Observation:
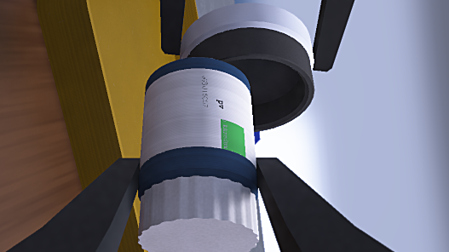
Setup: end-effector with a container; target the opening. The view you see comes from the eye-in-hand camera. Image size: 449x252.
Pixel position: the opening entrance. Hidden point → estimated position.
[248, 98]
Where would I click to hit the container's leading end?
[197, 87]
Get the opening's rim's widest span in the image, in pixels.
114 px
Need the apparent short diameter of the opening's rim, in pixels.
67 px
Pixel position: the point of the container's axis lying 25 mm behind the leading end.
[197, 149]
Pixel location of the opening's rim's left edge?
[191, 100]
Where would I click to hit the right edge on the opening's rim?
[305, 95]
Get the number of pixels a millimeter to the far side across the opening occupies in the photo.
1.6
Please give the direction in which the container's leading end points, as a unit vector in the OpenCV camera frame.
[0.00, -0.81, 0.58]
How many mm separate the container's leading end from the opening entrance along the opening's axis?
2.2 mm
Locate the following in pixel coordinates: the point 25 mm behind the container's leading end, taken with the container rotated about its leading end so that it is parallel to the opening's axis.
[197, 149]
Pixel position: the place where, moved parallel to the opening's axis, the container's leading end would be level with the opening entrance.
[197, 82]
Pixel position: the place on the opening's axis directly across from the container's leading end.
[248, 102]
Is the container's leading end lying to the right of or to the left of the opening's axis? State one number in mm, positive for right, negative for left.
-17.7
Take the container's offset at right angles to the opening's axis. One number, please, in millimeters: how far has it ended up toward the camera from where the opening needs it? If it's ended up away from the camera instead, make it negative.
+10.4 mm
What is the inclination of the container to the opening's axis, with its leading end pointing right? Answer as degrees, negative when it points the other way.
-0.1
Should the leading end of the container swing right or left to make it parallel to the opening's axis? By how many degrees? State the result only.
right, 0.1°
